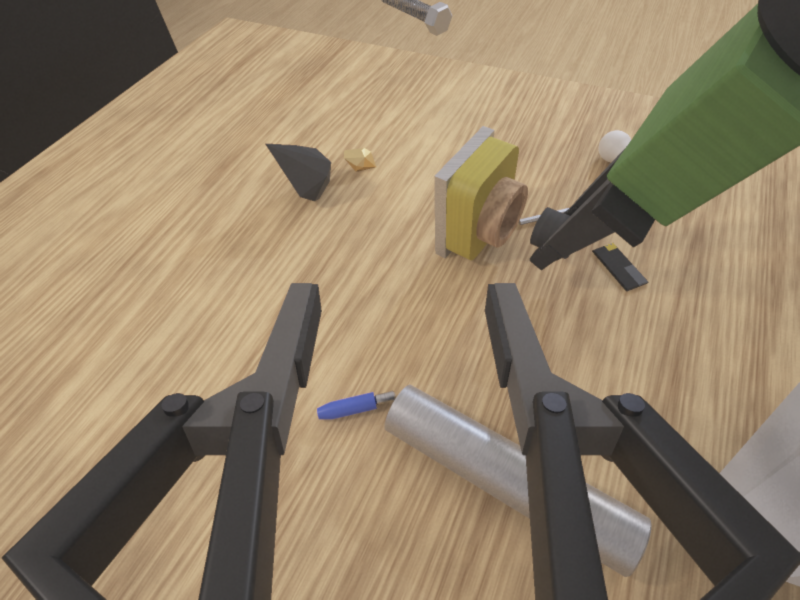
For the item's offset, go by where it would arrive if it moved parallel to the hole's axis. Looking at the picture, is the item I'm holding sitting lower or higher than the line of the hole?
higher
